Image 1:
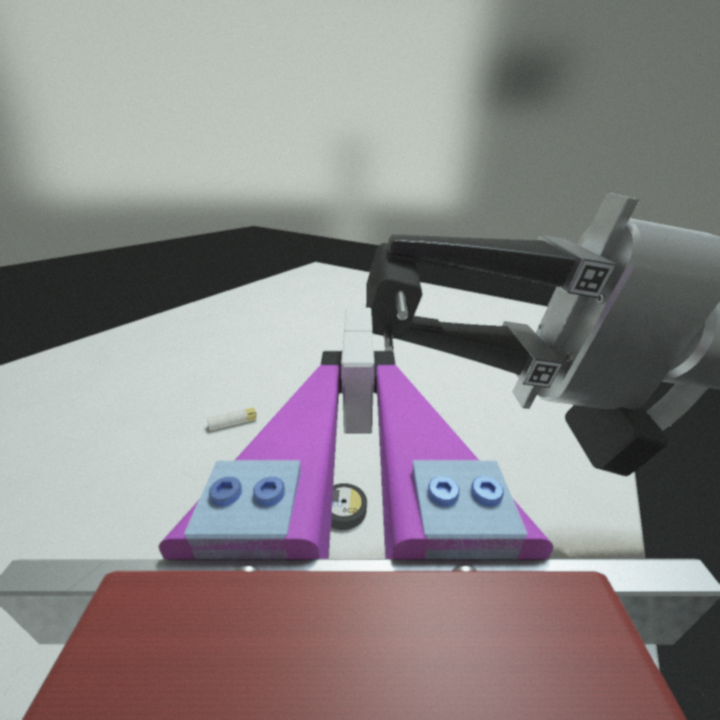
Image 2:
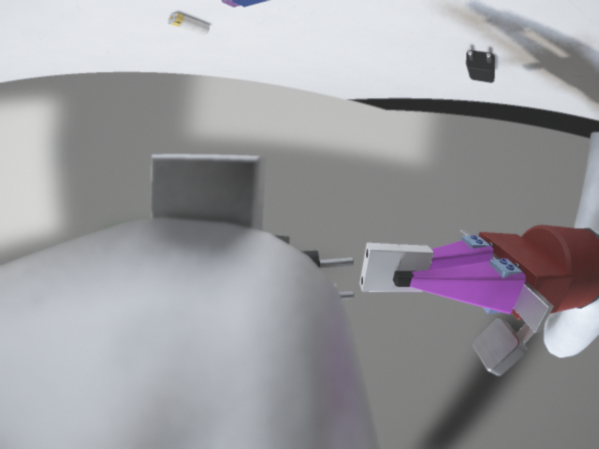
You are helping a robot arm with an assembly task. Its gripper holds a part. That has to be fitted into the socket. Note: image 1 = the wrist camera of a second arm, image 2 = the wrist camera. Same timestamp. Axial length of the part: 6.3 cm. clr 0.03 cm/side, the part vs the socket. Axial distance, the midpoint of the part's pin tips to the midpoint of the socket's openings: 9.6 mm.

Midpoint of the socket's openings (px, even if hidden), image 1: (358, 340)
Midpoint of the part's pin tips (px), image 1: (395, 333)
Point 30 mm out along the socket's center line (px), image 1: (358, 310)
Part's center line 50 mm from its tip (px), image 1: (390, 281)
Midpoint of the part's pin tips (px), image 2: (353, 278)
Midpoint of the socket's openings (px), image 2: (364, 267)
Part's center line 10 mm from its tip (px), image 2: (335, 279)
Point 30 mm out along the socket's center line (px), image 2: (315, 265)
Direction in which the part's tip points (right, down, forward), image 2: [1.00, -0.06, -0.03]
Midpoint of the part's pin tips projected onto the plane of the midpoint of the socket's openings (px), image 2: (370, 279)
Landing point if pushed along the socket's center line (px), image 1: (397, 344)
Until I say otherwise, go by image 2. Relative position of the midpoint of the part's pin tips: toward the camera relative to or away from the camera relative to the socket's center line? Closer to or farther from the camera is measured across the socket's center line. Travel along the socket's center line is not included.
Toward
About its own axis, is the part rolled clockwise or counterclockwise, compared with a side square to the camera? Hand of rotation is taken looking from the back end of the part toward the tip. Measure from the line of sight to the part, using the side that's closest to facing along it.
Clockwise
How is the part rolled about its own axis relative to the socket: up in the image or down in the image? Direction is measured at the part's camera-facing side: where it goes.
Up
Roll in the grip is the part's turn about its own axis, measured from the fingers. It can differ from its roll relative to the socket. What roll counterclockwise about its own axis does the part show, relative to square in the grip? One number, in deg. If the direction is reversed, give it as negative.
5
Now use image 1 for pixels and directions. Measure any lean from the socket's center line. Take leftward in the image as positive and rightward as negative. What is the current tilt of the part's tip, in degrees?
2°
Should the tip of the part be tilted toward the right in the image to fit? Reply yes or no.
yes
